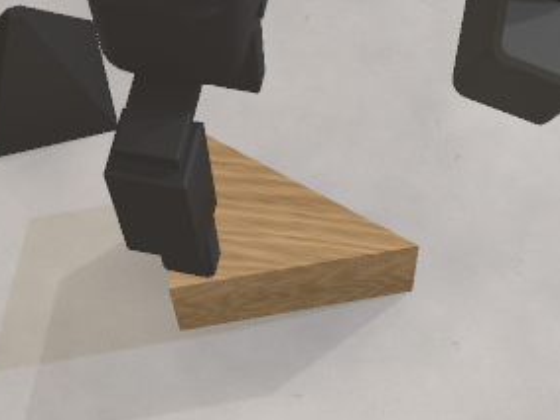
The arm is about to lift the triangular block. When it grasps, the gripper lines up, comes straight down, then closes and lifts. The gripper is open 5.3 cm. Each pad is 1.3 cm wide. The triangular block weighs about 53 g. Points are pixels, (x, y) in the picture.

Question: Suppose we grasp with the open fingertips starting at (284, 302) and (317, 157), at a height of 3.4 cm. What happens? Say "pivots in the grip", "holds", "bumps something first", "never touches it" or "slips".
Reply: holds
